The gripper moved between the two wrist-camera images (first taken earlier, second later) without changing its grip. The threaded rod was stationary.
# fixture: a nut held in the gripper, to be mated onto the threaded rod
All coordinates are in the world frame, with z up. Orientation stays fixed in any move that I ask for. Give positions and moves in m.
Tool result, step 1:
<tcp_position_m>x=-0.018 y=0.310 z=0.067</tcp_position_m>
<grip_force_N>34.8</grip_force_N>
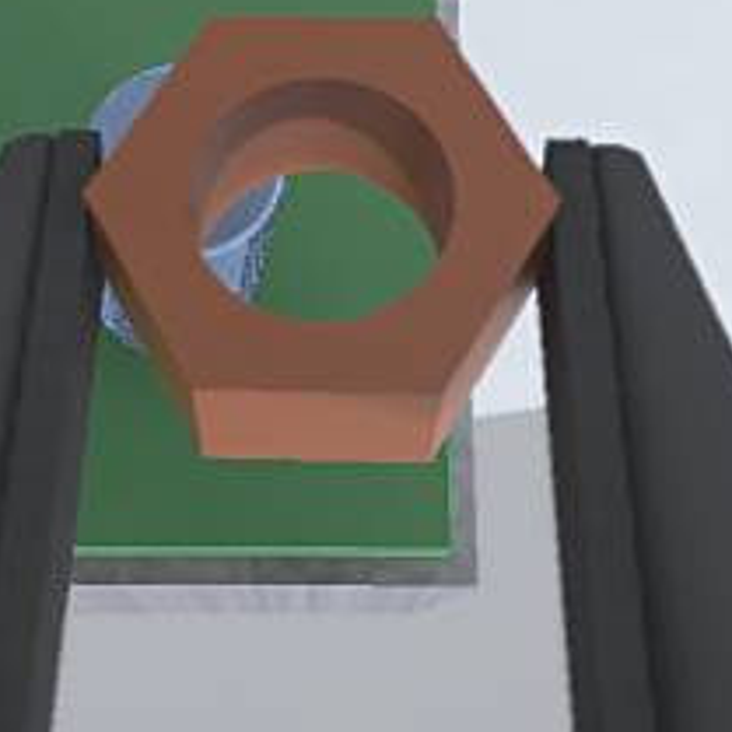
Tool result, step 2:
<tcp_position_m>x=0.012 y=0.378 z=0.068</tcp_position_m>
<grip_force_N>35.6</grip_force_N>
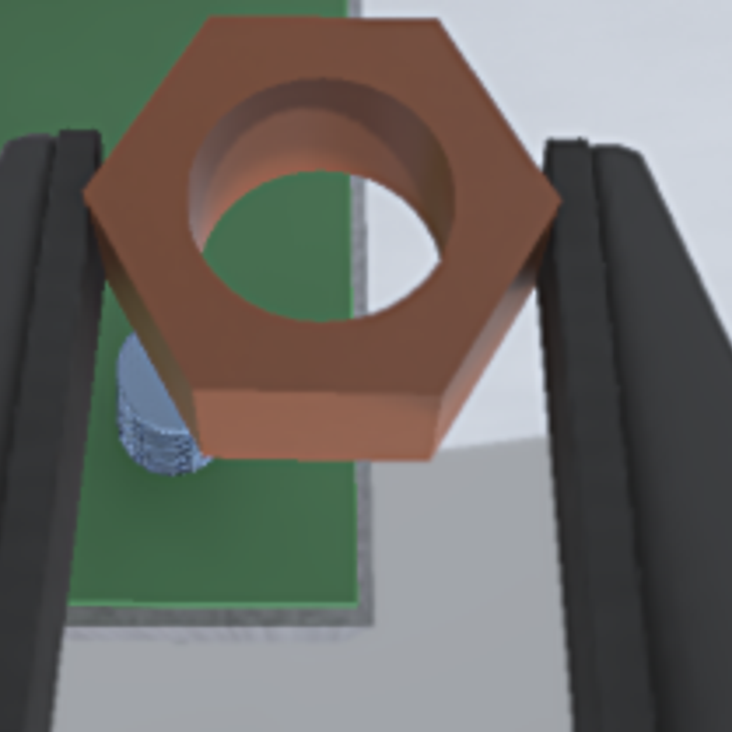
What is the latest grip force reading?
35.6 N

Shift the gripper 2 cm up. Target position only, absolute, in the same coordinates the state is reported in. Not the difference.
x=0.012 y=0.378 z=0.088
